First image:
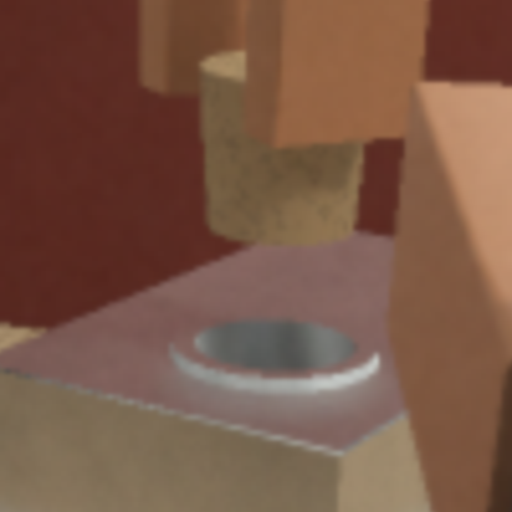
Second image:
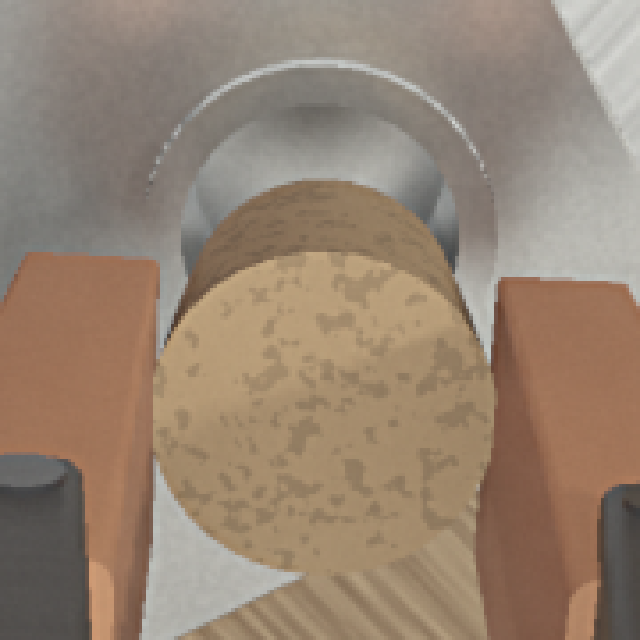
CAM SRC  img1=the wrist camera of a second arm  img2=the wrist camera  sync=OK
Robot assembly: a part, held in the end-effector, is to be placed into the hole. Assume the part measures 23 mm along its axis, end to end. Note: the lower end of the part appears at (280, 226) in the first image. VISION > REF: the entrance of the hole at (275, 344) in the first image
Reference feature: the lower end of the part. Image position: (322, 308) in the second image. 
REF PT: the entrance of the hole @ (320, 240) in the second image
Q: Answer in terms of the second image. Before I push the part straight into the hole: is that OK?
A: Yes. It's lined up and straight, so slide it straight in.
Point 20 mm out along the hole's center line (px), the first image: (280, 212)
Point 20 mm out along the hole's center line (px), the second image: (322, 319)
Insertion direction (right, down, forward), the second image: [-0.05, -0.41, 0.91]
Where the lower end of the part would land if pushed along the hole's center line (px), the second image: (320, 239)
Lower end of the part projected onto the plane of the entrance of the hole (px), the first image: (276, 344)
